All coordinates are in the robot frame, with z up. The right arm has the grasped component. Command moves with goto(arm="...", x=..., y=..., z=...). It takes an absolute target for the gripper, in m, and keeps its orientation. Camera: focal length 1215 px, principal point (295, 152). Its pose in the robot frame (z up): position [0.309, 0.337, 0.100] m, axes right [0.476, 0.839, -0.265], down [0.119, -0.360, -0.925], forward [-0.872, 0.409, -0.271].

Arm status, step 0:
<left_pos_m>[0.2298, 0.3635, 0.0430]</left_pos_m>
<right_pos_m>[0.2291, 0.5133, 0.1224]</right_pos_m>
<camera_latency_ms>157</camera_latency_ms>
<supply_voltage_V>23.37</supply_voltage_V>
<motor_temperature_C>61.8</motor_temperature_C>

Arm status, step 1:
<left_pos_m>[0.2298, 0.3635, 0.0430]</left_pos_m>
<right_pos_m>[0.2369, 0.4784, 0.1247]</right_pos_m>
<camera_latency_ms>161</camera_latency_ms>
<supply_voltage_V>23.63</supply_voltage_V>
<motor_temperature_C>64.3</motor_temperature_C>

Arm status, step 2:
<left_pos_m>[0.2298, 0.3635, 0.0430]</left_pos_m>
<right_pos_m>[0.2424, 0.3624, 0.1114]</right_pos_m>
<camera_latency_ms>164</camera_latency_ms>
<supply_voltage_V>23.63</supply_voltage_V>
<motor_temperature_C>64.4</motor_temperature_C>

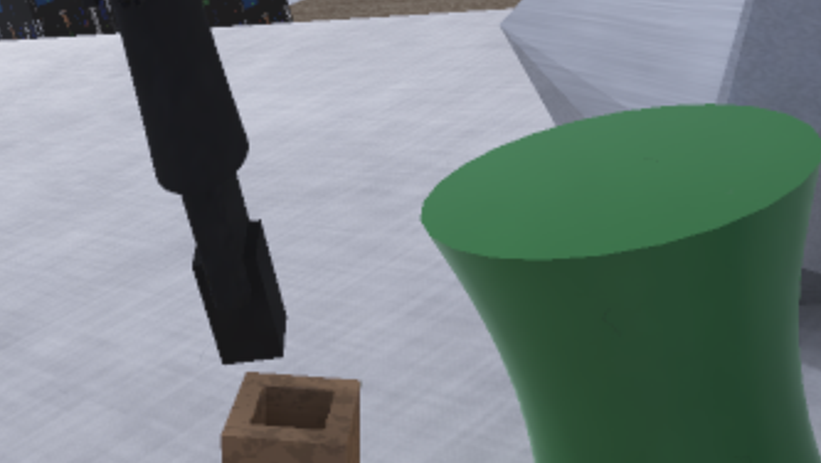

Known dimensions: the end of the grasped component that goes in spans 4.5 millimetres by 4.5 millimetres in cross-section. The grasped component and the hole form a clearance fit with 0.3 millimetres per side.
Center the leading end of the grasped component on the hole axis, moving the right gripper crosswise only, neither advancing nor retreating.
goto(arm="right", x=0.2475, y=0.3625, z=0.1104)

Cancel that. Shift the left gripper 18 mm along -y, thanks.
goto(arm="left", x=0.2298, y=0.3455, z=0.0430)
